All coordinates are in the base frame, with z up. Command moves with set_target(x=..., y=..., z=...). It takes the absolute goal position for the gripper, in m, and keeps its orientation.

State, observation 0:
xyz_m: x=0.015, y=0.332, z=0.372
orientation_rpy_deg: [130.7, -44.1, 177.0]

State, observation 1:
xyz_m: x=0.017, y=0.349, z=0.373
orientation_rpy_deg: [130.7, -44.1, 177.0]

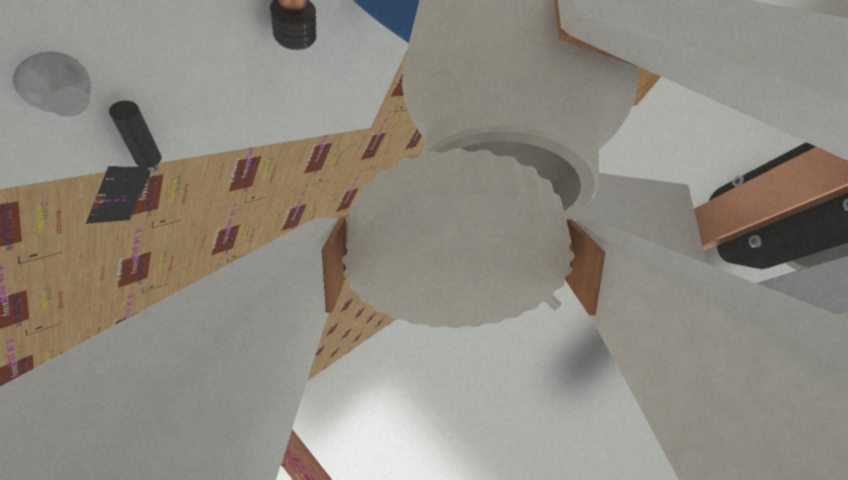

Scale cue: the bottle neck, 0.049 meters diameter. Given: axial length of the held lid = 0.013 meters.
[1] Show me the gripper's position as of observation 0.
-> x=0.015, y=0.332, z=0.372
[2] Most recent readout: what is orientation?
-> [130.7, -44.1, 177.0]
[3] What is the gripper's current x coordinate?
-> 0.017
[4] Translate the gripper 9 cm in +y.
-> set_target(x=0.017, y=0.439, z=0.373)
